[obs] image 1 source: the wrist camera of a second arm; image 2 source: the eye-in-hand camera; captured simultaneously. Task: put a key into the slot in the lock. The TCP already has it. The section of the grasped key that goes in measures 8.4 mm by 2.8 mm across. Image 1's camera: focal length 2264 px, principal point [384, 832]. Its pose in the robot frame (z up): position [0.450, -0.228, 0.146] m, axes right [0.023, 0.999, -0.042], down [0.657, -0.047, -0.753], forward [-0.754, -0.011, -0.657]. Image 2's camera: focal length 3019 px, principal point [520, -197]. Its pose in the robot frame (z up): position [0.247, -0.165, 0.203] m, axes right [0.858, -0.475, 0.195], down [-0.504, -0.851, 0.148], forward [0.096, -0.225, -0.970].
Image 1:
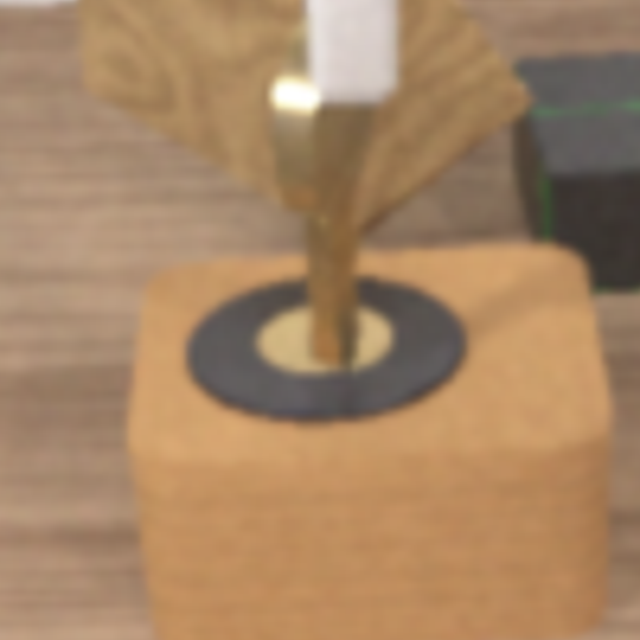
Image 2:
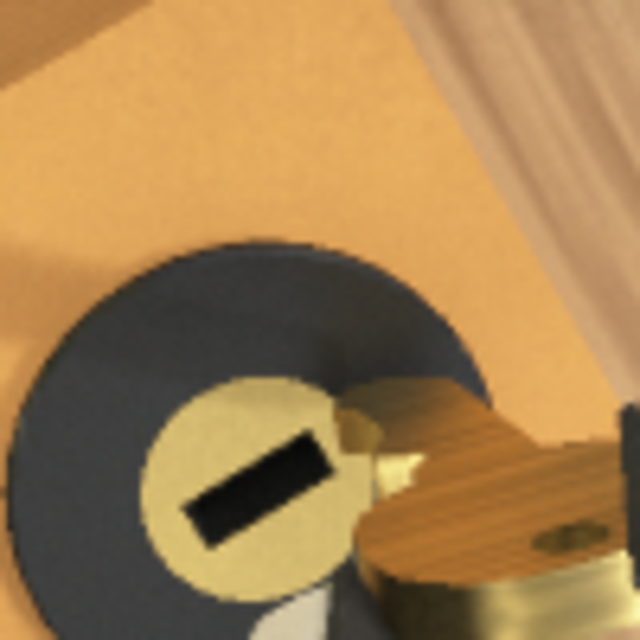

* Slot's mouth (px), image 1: [325, 339]
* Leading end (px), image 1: [341, 361]
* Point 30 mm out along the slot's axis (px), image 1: [307, 69]
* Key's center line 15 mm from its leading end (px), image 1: [334, 242]
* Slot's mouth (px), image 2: [258, 489]
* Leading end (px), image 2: [371, 404]
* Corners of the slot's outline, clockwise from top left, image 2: [179, 505], [309, 427], [337, 473], [208, 551]
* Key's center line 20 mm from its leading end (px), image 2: [477, 491]
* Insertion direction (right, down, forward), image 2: [-0.19, -0.15, 0.97]
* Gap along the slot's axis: 2.1 mm
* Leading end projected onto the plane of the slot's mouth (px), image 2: [366, 393]
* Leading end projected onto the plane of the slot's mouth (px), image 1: [342, 378]

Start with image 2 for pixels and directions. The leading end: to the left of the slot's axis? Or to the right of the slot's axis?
Right

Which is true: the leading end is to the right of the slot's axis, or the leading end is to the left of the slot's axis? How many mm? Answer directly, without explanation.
8.2 mm right

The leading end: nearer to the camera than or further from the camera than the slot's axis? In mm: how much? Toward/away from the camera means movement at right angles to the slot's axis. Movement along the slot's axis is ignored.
3.3 mm nearer

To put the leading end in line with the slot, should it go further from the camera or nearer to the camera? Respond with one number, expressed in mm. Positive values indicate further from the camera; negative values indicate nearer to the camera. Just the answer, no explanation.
3.3

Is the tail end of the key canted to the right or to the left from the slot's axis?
Right

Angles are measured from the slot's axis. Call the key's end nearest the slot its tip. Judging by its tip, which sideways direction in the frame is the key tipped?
Left

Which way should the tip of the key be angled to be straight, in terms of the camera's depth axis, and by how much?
Toward the camera, 2°

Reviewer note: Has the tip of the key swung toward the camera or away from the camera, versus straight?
The tip has swung 2° away from the camera.

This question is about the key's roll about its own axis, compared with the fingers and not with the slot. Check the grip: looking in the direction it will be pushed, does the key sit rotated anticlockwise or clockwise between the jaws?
It sits rotated clockwise between the jaws.

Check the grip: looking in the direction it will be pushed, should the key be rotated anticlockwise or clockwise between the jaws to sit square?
It should be rotated anticlockwise between the jaws.

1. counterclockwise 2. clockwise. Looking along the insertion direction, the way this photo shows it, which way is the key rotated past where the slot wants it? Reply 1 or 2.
2

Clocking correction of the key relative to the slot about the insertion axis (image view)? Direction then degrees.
CCW 20 deg

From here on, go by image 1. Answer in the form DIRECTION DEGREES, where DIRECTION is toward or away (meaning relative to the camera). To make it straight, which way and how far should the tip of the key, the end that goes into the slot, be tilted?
toward 10
